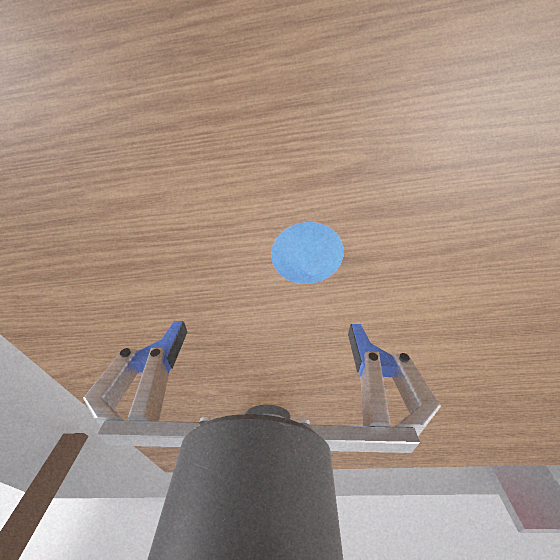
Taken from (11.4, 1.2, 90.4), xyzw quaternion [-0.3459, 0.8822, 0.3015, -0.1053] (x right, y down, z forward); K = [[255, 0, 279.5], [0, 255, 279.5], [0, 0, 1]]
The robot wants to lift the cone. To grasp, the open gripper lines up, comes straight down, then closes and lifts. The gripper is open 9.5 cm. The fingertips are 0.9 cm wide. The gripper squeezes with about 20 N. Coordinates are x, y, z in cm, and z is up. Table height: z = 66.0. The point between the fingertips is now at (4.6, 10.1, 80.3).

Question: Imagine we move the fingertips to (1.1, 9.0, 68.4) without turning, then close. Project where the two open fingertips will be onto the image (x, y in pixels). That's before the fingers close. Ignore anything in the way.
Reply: (260, 247) and (357, 248)

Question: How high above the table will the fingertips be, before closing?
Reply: 2.4 cm

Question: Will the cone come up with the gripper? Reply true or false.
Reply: false

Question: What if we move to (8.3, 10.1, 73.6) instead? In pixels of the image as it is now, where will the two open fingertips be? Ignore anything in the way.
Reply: (169, 234) and (299, 235)

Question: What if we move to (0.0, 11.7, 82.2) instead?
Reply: (227, 396) and (380, 399)

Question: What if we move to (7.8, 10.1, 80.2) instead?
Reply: (133, 297) and (311, 300)

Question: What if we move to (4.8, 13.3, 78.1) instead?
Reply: (171, 323) and (305, 326)
